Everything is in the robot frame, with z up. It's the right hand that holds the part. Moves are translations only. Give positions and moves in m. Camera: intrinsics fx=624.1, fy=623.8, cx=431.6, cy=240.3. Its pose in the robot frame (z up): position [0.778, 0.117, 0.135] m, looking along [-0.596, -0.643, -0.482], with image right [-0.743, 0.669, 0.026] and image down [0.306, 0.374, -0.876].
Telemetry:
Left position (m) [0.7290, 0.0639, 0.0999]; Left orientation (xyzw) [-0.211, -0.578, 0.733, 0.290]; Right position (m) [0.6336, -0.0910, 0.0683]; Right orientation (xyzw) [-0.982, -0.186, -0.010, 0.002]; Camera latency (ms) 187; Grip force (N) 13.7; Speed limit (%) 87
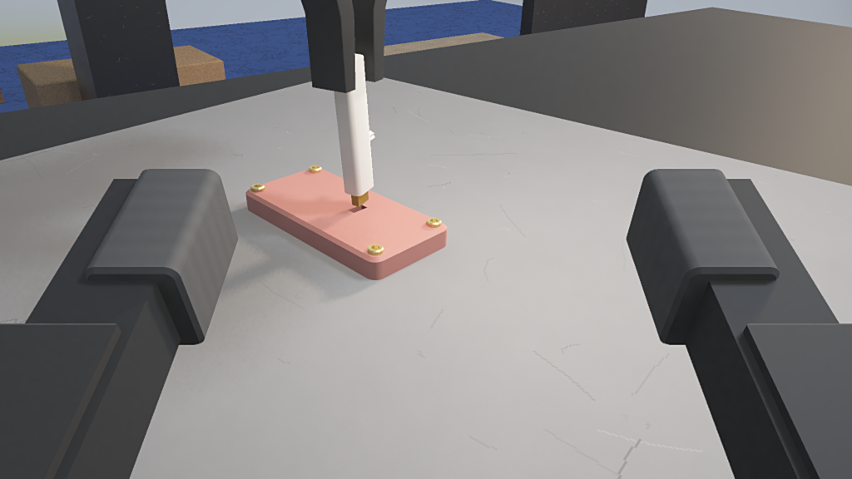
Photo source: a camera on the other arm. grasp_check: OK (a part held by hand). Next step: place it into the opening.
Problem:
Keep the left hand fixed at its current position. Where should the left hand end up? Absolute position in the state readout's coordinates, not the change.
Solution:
[0.7290, 0.0639, 0.0999]
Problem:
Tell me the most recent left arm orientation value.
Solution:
[-0.211, -0.578, 0.733, 0.290]
